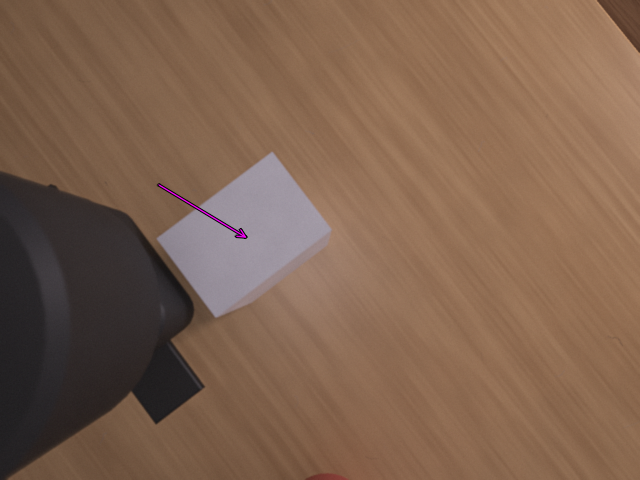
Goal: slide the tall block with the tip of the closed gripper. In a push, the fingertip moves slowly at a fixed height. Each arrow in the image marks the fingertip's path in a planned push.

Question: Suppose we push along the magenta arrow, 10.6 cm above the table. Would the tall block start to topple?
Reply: Yes
